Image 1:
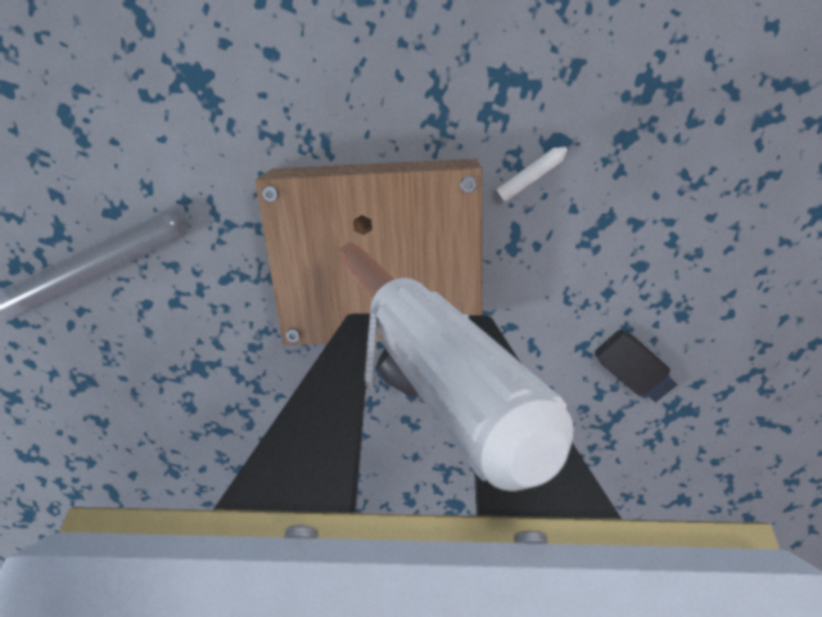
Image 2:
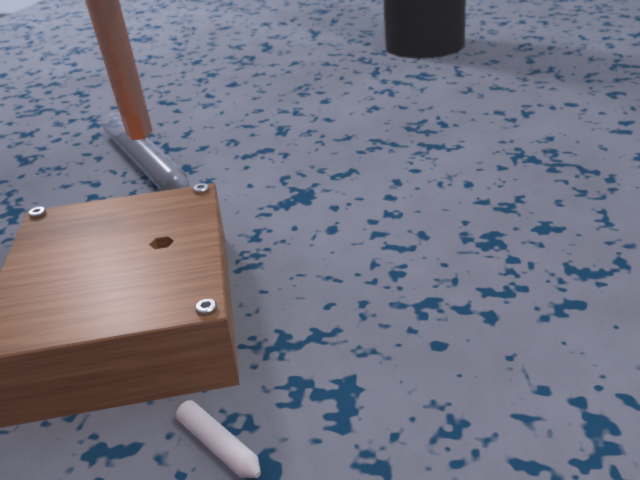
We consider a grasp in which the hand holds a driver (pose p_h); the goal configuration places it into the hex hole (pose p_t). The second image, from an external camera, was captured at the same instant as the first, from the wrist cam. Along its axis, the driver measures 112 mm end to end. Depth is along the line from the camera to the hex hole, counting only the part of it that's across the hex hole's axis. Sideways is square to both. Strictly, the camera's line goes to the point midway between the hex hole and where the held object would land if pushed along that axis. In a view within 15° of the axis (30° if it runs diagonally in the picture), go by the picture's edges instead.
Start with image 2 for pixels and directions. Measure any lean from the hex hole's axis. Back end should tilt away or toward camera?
away

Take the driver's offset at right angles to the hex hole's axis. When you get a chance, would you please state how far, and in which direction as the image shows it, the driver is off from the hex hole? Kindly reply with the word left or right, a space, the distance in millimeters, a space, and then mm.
right 1.3 mm
